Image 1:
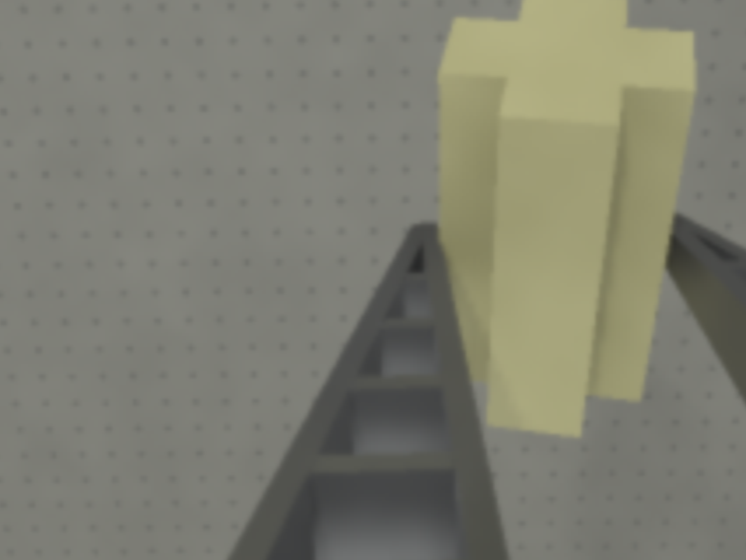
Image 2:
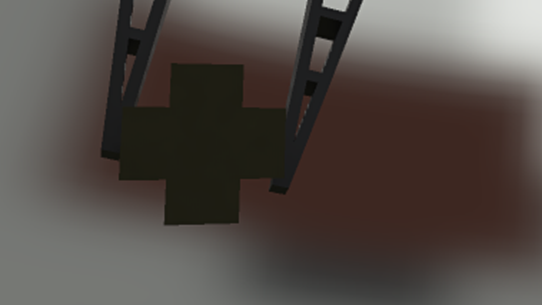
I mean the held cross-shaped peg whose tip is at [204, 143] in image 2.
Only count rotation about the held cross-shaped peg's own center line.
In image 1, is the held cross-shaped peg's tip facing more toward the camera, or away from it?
Away

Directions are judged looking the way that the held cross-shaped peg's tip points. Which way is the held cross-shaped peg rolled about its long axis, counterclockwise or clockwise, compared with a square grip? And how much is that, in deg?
Clockwise, 12.4 deg
